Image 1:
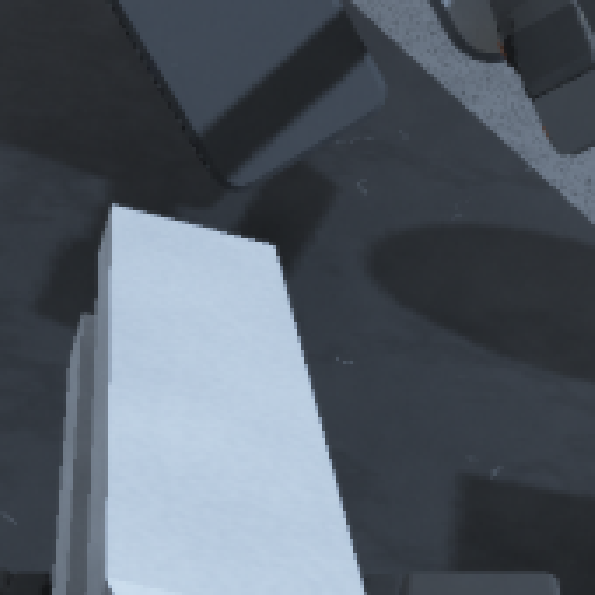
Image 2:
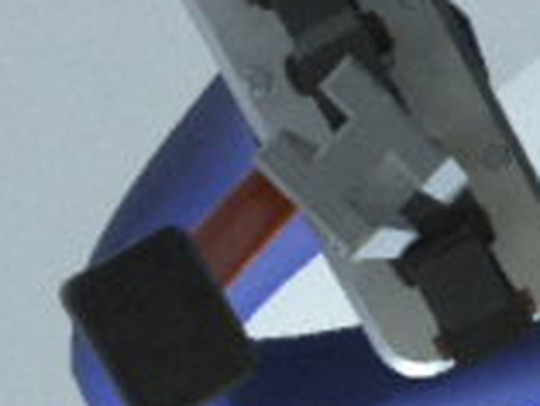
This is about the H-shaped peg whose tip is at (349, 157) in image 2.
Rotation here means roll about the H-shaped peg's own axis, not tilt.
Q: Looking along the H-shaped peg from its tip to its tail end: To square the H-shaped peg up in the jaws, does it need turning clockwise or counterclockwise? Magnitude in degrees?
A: 17° clockwise
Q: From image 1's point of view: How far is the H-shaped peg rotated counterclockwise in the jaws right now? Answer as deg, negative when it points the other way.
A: -17
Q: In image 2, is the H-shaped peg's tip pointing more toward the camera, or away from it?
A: toward
